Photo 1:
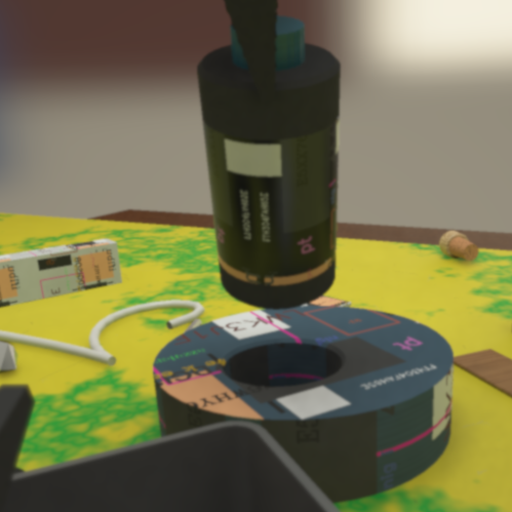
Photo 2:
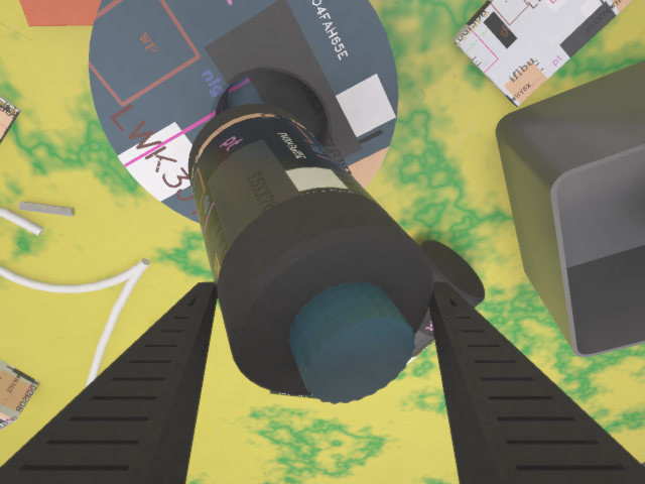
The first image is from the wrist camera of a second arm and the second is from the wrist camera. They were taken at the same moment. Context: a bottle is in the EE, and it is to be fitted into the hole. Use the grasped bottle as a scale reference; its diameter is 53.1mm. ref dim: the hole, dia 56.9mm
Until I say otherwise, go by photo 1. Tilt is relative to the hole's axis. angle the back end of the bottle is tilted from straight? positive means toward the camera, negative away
+20.1°
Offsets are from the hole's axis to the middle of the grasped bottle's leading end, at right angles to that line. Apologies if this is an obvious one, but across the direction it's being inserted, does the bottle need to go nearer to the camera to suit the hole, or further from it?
nearer
